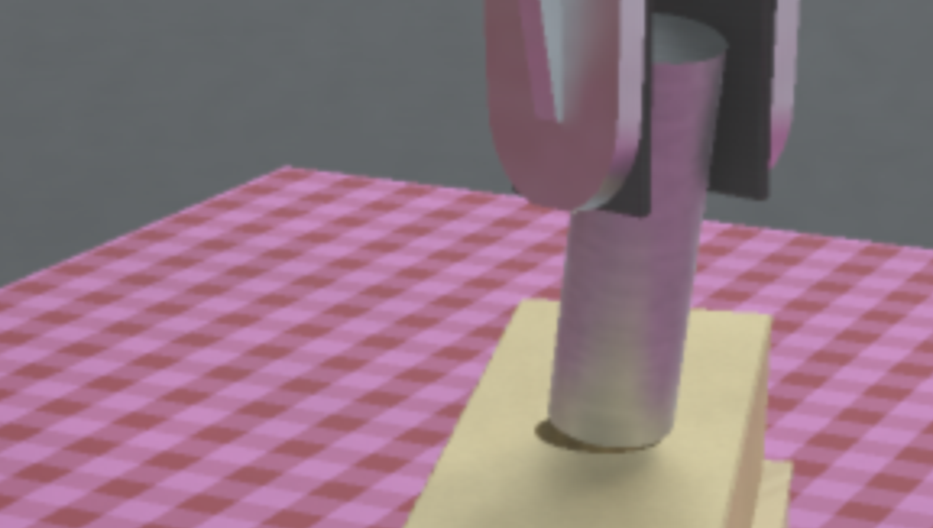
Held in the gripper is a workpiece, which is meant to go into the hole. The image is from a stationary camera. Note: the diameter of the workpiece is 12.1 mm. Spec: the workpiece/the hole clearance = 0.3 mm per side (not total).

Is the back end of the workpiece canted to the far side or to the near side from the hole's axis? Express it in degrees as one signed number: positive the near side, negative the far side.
10

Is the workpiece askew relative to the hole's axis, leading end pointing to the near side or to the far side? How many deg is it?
far side, 10°

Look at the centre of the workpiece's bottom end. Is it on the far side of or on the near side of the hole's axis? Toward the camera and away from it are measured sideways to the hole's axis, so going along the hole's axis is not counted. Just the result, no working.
near side

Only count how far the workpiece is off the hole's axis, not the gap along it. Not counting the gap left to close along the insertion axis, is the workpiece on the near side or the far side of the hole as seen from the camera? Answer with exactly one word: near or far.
near

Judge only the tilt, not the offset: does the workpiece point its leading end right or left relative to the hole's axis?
left

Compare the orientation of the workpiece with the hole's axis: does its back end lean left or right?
right
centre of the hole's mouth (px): (599, 432)
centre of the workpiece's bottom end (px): (610, 416)
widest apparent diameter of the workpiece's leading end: 127 px
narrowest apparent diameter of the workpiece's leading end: 60 px
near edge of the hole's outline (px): (598, 453)
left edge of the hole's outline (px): (534, 429)
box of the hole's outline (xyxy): [534, 412, 664, 453]
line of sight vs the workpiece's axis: 62°
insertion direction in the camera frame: [-0.01, 0.94, 0.33]
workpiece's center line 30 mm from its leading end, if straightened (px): (623, 106)
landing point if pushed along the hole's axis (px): (609, 447)
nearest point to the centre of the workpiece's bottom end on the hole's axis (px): (600, 401)
